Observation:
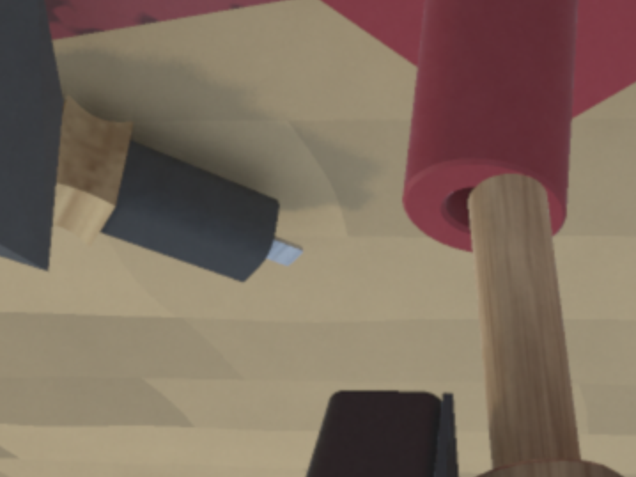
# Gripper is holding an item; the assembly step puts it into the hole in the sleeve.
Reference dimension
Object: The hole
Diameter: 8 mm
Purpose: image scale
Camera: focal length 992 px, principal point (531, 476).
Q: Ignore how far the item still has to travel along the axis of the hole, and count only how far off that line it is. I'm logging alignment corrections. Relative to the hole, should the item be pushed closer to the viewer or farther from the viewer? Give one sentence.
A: It should be pushed farther from the viewer.
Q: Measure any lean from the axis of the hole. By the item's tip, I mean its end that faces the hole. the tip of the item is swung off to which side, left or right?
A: left
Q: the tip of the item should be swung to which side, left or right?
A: right
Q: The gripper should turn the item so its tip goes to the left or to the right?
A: So the tip goes to the right.
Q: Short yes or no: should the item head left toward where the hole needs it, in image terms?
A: Yes
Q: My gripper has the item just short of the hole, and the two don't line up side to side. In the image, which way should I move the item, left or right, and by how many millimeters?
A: Left, 2.1 mm
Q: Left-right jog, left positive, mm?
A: 2.1 mm
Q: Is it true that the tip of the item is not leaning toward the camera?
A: Yes
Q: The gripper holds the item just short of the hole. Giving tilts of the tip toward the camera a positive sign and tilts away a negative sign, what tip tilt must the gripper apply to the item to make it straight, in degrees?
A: +7°
